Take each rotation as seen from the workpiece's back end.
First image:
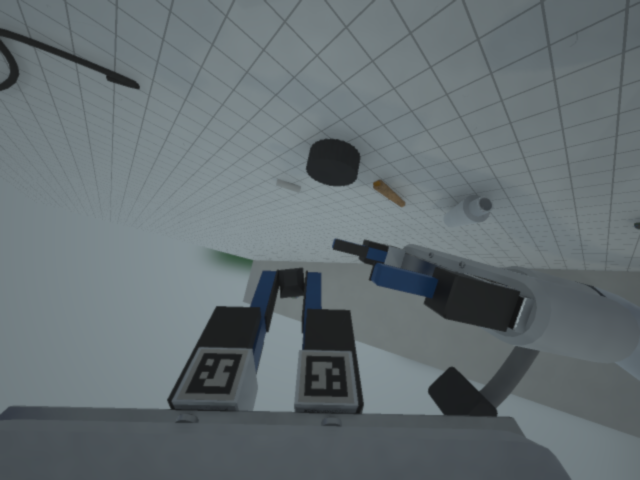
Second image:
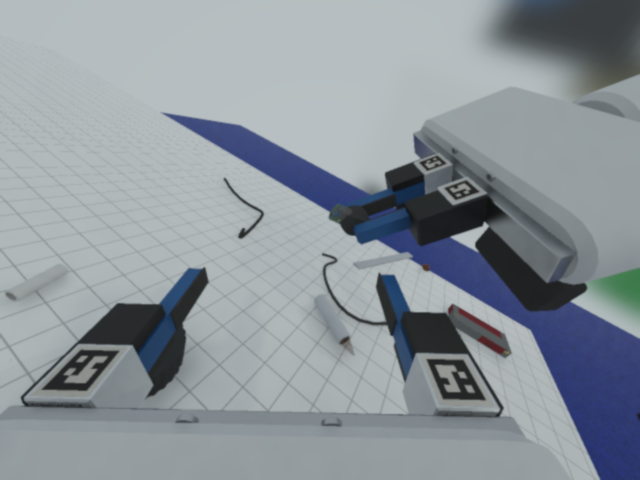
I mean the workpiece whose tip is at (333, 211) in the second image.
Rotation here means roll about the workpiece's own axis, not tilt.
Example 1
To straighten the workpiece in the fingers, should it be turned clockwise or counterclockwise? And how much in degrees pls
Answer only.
8° clockwise
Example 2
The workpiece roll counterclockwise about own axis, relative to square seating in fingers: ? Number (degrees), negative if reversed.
+8
